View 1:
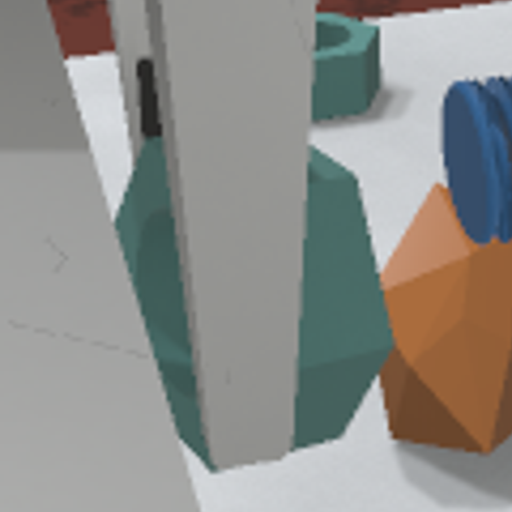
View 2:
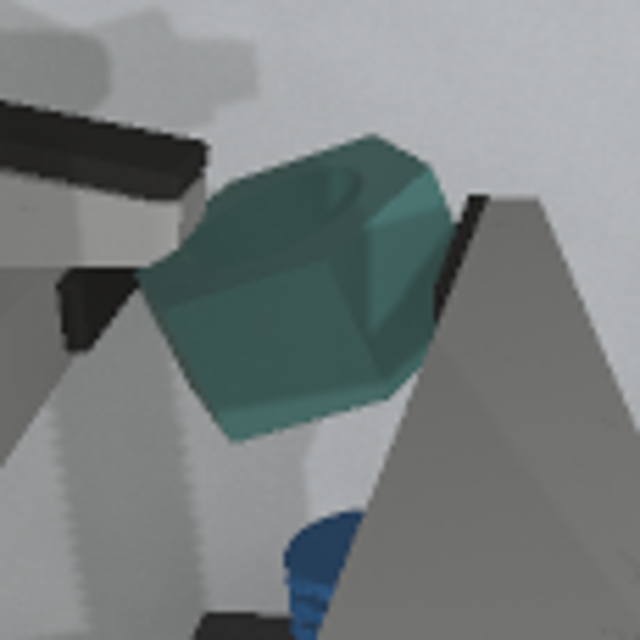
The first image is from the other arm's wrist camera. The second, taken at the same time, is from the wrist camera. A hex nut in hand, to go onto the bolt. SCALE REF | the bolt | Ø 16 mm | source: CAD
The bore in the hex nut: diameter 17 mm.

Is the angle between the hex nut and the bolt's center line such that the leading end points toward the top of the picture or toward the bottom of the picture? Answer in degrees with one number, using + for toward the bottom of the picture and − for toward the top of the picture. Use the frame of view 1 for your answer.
-3
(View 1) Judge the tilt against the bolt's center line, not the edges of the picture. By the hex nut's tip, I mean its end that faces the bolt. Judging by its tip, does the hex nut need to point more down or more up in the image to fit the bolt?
down
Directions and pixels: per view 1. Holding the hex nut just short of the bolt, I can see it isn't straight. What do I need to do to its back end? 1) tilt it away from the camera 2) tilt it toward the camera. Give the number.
1
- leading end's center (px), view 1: (308, 273)
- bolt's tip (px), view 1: (463, 163)
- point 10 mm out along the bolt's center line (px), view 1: (360, 177)
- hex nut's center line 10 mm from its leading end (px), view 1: (213, 294)
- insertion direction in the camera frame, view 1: [0.98, -0.10, 0.15]
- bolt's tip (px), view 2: (368, 547)
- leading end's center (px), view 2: (335, 347)
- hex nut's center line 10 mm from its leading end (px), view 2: (290, 252)
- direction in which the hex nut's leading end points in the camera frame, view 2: [0.31, 0.86, 0.39]
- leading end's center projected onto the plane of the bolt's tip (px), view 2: (349, 505)
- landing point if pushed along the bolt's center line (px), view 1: (475, 249)
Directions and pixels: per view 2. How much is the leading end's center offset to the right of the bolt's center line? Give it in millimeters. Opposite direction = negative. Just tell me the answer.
-1
